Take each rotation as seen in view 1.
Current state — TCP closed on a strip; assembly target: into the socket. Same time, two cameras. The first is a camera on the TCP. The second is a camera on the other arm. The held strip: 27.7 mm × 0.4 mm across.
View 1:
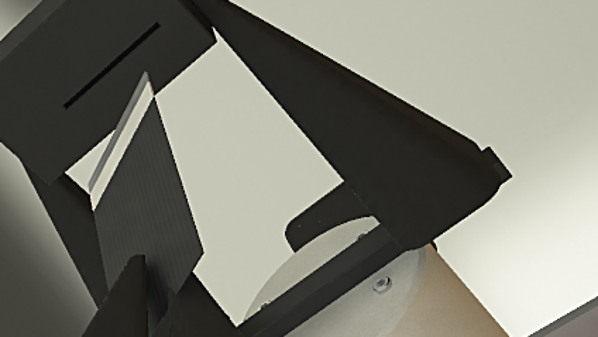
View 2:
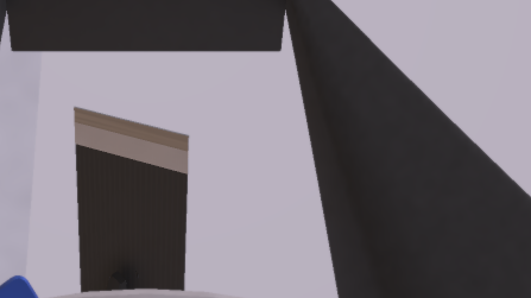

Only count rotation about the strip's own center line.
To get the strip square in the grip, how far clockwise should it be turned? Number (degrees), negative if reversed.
-29
